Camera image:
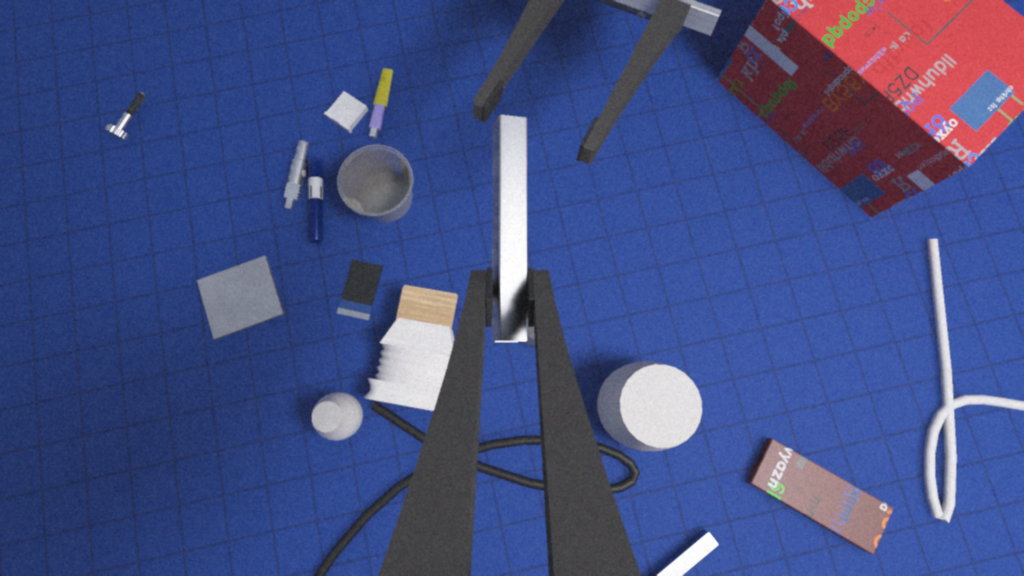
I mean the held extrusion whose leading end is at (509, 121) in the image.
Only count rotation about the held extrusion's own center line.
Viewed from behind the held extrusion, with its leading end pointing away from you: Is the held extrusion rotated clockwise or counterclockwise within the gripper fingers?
clockwise
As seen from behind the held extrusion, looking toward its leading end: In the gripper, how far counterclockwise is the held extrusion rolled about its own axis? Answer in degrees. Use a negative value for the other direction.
-16
